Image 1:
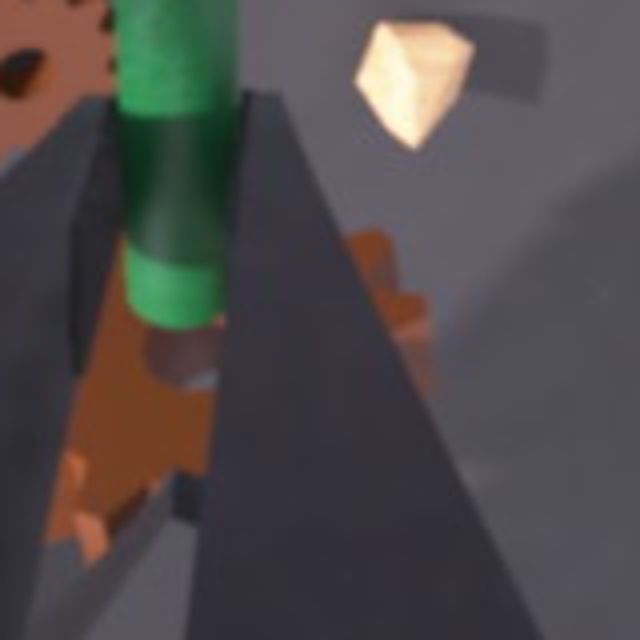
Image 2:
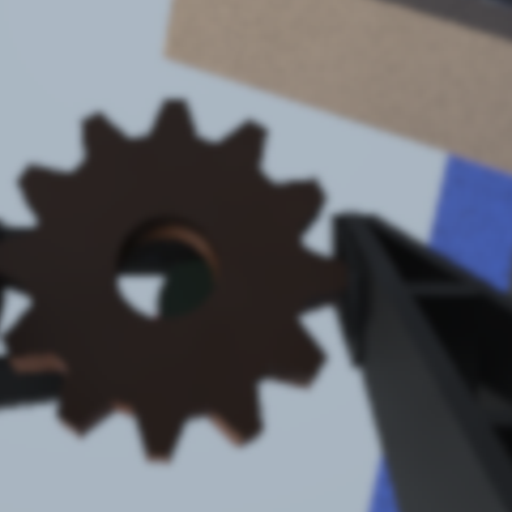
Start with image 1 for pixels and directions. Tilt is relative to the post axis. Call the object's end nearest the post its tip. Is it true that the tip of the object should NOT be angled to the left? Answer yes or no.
yes
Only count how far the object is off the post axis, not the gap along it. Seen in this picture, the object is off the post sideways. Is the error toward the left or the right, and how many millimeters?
Toward the right, 1.8 mm
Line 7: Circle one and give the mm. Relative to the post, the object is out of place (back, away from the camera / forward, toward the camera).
Forward, toward the camera, 3.7 mm
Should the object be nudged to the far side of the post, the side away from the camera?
Yes
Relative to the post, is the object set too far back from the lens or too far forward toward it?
Too far forward toward the lens, 3.7 mm.
